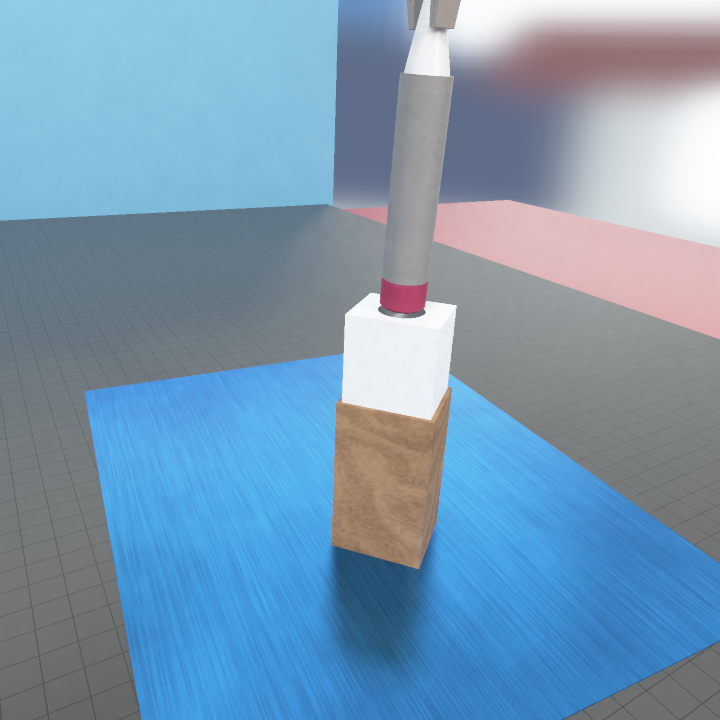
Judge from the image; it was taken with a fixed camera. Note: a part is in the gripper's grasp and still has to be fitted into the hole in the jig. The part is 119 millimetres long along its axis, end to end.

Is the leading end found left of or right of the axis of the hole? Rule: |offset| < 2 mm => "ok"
ok
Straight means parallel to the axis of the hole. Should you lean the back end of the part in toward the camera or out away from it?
away
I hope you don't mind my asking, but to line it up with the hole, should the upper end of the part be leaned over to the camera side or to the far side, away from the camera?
Far side
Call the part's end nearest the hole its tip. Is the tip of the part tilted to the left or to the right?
The tip is tilted to the left.
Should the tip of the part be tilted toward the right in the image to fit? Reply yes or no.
yes
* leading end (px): [402, 305]
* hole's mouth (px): [401, 310]
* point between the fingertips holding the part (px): [430, 29]
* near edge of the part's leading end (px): [401, 313]
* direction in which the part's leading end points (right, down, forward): [-0.07, 0.89, 0.45]
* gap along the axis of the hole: 1.9 mm
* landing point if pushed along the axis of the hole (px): [401, 310]
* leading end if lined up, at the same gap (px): [402, 305]
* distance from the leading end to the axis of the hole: 0.0 mm
